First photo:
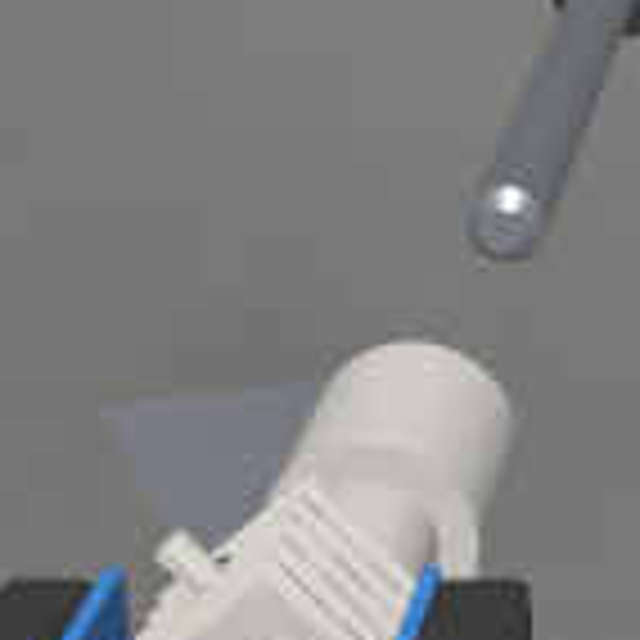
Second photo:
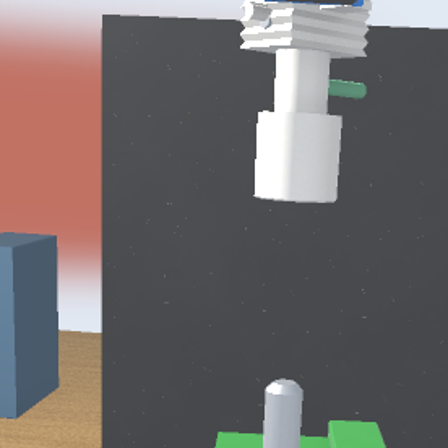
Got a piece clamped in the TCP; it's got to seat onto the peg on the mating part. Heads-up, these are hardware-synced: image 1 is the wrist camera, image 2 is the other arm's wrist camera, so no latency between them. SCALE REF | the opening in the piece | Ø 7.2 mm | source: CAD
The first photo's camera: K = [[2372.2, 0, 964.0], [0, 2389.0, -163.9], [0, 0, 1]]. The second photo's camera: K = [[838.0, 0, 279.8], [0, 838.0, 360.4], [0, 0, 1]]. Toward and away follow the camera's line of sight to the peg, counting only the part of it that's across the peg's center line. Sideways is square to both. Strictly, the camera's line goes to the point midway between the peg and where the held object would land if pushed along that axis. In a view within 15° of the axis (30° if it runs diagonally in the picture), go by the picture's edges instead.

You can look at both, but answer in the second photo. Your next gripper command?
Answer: It's lined up and straight, so guide it straight on.
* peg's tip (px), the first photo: (502, 231)
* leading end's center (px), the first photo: (417, 431)
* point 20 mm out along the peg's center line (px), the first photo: (455, 343)
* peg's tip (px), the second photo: (284, 382)
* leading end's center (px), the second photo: (295, 199)
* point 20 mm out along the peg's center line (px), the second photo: (290, 274)
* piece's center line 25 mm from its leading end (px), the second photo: (304, 47)
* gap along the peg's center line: 33.3 mm
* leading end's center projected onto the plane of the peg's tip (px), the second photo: (284, 382)
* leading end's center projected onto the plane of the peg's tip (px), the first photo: (502, 231)
